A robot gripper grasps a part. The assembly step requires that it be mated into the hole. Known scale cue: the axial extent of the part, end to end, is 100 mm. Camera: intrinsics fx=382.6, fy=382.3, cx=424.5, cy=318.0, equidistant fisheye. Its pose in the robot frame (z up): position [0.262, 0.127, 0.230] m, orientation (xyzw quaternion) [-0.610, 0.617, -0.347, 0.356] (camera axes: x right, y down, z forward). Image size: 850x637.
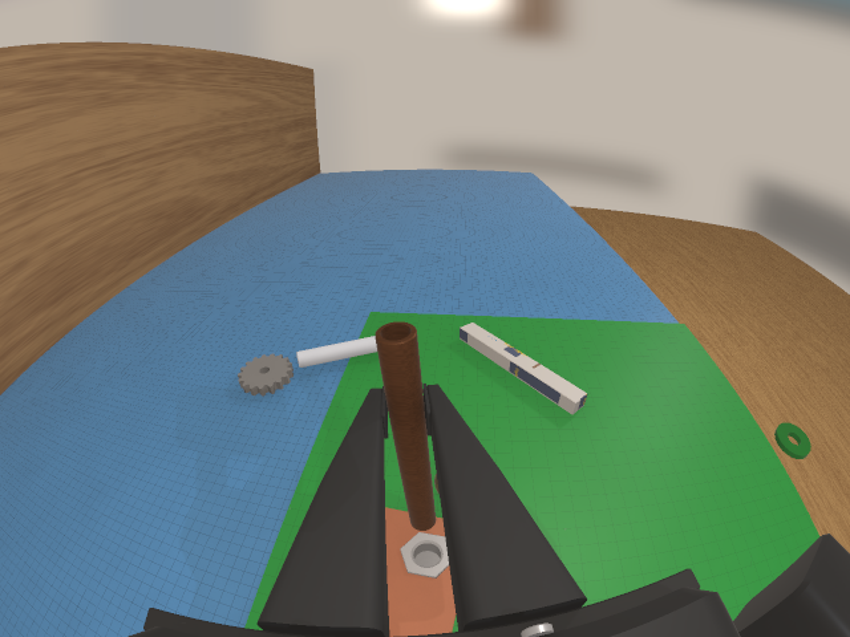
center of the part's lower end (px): (423, 519)
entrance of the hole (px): (427, 553)
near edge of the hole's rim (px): (427, 565)
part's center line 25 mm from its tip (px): (418, 490)
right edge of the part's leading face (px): (436, 519)
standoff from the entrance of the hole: 4.5 cm
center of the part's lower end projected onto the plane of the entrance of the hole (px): (424, 558)
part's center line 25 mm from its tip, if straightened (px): (421, 489)
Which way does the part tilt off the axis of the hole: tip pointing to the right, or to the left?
right
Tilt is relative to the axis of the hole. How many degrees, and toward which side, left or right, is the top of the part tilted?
3 degrees, left
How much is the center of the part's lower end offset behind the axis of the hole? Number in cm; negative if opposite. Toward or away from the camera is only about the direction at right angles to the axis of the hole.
-0.3
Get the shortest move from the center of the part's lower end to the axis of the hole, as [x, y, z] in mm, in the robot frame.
[3.1, -1.2, 0.0]
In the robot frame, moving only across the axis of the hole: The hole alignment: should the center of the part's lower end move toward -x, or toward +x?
+x
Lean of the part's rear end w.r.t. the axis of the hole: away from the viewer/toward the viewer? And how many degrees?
0°
